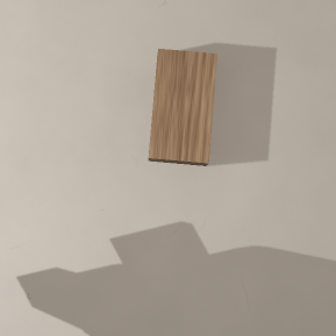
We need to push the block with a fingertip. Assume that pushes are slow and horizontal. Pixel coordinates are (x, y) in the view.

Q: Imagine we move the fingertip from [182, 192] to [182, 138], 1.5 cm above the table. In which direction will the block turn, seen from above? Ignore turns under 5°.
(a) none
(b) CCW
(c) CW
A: a
